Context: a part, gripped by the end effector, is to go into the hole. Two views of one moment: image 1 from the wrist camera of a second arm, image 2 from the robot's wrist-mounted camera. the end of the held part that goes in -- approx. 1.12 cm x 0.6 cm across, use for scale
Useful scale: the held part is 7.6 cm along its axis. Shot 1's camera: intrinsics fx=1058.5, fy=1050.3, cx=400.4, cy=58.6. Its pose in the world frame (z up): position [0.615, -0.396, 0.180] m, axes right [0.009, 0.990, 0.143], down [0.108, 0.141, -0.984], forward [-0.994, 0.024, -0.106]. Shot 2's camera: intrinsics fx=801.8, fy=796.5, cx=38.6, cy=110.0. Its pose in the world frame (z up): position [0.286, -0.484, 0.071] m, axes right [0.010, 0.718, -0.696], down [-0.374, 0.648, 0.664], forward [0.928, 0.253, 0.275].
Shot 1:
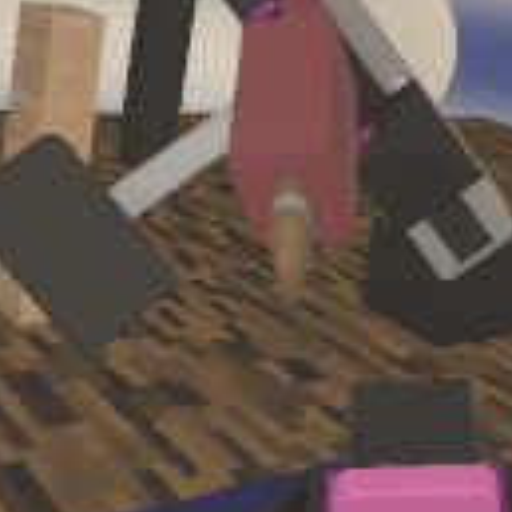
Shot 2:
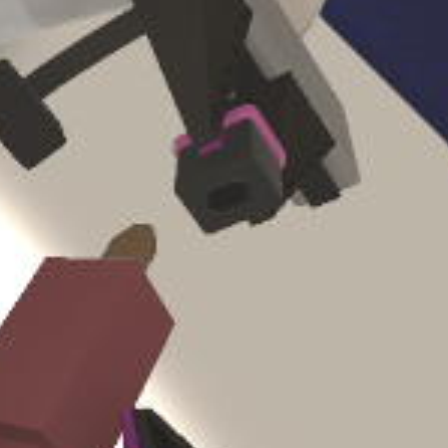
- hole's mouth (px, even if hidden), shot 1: (412, 442)
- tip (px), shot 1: (289, 280)
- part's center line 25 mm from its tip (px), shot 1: (295, 170)
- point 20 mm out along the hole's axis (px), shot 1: (409, 358)
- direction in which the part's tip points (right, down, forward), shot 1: [0.03, 0.67, -0.74]
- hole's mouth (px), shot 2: (227, 197)
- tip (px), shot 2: (143, 228)
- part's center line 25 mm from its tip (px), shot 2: (93, 315)
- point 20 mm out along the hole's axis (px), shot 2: (227, 247)
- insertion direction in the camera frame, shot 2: [0.21, -0.49, 0.84]
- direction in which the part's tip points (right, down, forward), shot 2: [0.48, -0.61, 0.62]
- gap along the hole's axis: 30.3 mm
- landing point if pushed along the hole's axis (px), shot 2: (154, 155)
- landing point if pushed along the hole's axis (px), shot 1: (271, 395)
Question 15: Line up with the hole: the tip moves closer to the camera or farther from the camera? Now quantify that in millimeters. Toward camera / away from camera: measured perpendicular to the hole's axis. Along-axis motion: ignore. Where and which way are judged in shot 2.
11.1 mm farther
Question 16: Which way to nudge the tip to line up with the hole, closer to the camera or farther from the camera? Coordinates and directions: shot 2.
farther
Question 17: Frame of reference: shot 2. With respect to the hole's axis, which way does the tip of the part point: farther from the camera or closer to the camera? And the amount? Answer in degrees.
13° closer
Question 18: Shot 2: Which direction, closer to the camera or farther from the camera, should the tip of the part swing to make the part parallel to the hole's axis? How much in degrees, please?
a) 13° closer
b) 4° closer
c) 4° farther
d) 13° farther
d
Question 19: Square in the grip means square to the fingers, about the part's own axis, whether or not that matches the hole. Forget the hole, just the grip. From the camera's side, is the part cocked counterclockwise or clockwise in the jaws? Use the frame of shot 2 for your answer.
counterclockwise
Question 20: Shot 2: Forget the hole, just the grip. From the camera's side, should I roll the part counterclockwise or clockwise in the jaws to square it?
clockwise
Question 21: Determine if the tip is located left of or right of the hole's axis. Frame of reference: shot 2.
left
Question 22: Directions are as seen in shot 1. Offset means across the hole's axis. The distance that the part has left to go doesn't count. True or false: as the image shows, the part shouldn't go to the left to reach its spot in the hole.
True
